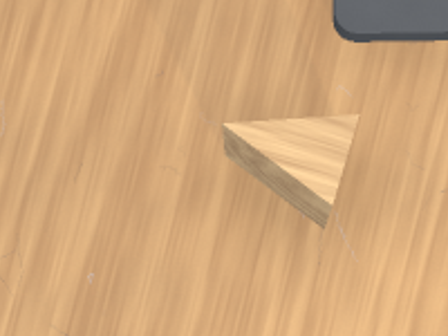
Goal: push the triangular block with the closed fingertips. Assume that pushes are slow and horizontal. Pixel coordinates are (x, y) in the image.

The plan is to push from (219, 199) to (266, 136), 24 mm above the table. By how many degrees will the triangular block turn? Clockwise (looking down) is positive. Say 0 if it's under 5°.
33
